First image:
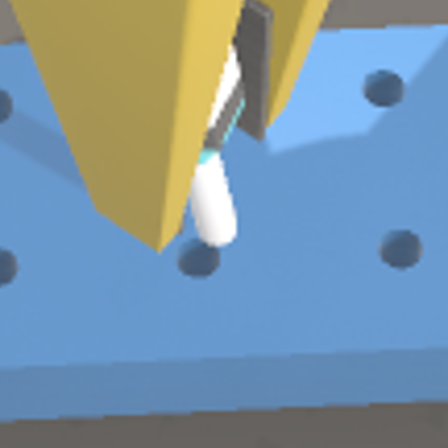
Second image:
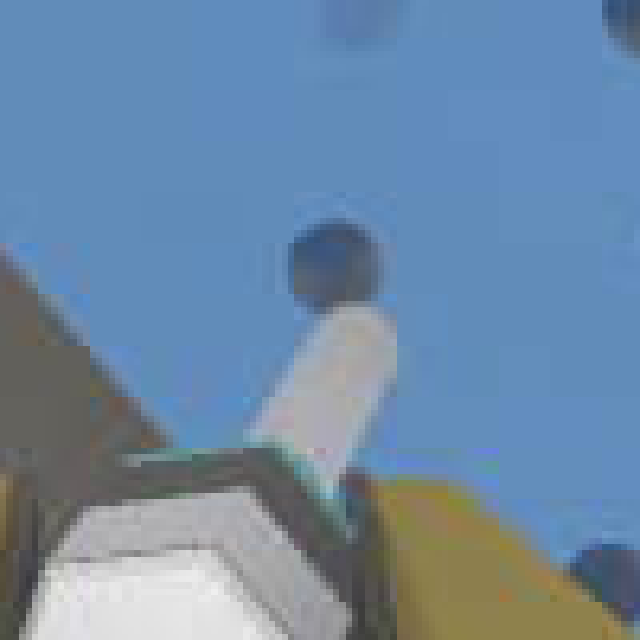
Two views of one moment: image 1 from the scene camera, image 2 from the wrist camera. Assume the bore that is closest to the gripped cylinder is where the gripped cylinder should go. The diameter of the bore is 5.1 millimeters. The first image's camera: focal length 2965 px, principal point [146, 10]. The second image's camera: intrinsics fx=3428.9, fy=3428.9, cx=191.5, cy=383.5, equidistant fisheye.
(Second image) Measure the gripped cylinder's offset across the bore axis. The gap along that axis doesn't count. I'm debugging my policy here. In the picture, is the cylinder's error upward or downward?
Downward
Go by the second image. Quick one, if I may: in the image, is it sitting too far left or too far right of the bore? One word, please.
right
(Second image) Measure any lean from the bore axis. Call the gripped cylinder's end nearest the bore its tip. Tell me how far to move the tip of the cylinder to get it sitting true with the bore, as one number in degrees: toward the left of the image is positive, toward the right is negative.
11°
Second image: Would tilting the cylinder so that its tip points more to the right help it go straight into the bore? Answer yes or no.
no
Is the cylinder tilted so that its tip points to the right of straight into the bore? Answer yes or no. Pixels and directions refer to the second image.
yes
